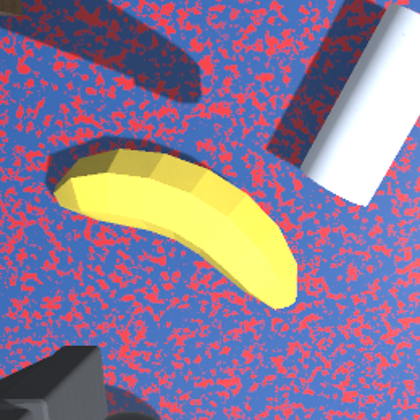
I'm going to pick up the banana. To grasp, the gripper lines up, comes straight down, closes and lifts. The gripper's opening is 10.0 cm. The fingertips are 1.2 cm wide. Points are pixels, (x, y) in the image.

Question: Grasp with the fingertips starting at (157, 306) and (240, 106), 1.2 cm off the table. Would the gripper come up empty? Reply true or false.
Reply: false
